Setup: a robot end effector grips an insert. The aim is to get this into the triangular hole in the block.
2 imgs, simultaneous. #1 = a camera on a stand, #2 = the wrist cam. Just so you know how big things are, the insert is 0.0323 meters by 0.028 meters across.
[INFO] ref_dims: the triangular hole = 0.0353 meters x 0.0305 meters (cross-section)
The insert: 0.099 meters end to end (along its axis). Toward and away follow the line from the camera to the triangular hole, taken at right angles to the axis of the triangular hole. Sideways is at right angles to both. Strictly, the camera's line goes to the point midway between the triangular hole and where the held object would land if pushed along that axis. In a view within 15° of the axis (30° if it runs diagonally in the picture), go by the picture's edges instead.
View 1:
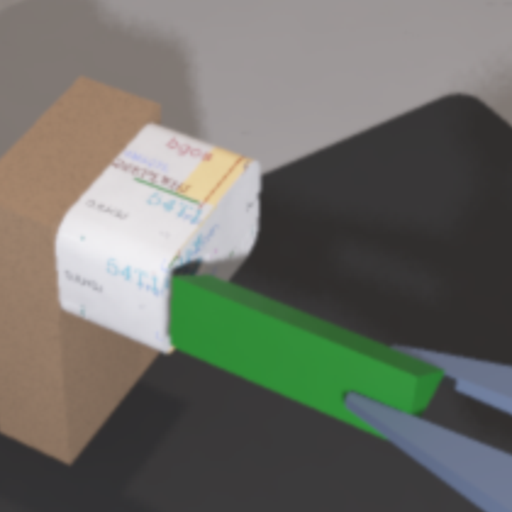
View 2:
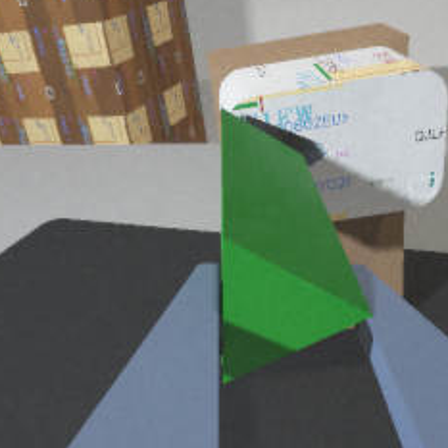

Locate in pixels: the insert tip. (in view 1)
(184, 298)

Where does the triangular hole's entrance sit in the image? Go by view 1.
(185, 284)

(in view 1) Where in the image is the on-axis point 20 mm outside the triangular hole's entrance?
(231, 303)

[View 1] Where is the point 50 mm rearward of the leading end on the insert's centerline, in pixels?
(300, 347)

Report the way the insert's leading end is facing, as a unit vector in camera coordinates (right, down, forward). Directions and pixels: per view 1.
[-0.82, -0.38, 0.43]

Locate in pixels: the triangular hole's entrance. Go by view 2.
(280, 158)

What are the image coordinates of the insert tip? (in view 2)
(248, 154)

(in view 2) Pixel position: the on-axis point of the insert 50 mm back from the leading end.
(257, 212)

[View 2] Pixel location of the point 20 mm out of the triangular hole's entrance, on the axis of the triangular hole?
(288, 179)

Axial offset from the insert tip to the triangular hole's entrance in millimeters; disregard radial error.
5.8 mm

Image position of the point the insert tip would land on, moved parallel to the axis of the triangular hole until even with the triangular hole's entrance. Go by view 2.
(246, 149)

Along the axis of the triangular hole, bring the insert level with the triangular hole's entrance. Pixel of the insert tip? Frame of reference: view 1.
(170, 293)

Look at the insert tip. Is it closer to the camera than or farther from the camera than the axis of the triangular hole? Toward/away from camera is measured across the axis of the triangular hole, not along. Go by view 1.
Closer

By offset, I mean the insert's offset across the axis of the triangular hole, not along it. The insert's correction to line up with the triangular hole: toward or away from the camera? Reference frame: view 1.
Away

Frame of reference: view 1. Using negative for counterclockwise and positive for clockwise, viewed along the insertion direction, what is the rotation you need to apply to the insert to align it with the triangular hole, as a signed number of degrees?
-8°

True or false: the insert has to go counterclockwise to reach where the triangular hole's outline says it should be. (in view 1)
True.

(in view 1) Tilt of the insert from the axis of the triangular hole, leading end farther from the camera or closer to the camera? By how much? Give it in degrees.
Farther, 3 deg

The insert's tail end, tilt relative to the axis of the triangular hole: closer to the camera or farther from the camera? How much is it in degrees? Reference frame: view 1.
Closer, 3 deg
